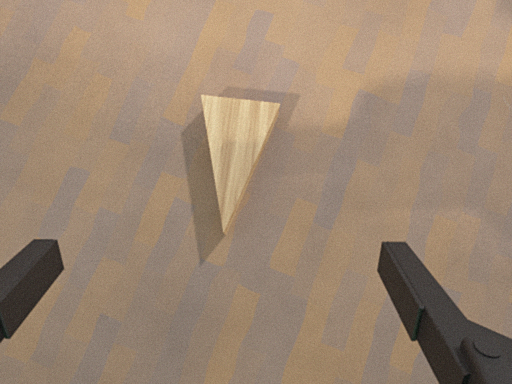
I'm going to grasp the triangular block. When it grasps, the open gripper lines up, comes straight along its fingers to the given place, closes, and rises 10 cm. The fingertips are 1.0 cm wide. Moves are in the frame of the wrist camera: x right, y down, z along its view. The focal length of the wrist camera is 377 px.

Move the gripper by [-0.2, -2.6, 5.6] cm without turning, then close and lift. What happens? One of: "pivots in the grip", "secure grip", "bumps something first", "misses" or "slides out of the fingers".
secure grip

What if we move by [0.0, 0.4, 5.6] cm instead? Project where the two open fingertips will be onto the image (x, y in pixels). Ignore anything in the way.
[126, 243] and [337, 244]

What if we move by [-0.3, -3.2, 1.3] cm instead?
[72, 151] and [356, 154]
